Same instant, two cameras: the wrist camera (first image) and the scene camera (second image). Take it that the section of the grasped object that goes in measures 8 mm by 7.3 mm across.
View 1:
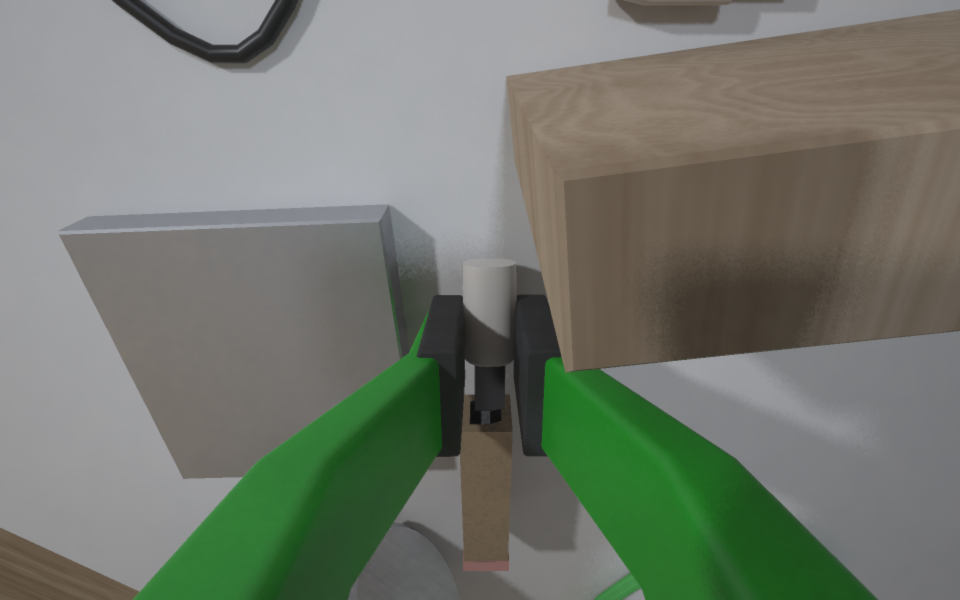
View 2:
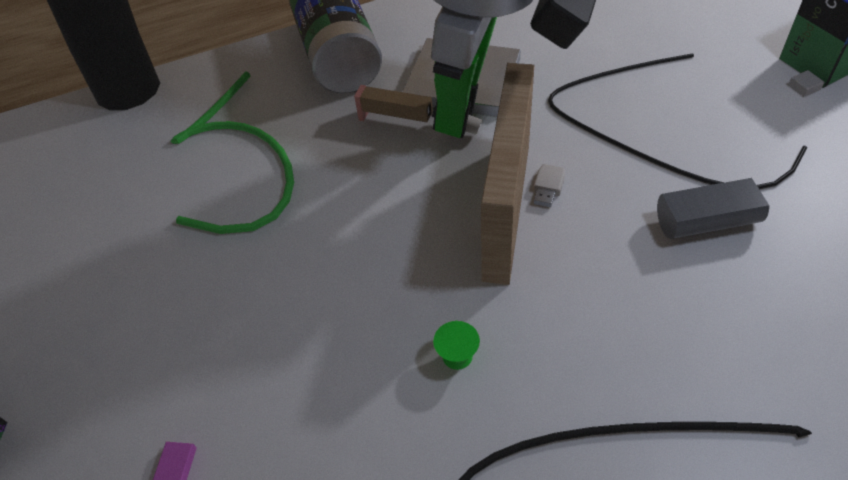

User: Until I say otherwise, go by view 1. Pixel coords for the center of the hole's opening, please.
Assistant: (485, 412)

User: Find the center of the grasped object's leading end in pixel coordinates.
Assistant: (489, 403)

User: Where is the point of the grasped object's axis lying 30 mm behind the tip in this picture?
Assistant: (489, 285)

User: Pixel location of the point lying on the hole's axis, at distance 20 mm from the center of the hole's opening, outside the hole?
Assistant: (485, 347)

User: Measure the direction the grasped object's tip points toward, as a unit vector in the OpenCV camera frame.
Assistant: [0.01, 0.96, 0.27]

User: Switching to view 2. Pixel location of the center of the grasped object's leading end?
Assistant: (433, 110)

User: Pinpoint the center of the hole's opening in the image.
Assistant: (429, 109)

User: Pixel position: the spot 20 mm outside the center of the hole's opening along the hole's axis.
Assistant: (455, 114)

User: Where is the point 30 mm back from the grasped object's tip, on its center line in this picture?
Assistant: (472, 124)

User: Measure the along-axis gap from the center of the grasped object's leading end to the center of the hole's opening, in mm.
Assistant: 3.6 mm

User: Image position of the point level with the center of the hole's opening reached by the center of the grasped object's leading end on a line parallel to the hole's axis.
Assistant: (429, 110)

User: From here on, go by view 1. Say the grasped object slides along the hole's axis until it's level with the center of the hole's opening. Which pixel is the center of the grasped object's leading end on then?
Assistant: (489, 414)

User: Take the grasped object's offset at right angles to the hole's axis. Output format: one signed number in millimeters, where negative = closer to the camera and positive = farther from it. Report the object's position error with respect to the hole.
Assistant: -0.7

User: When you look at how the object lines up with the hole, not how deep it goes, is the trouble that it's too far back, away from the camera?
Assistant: No

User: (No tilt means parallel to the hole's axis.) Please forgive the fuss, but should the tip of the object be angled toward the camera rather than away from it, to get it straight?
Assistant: No
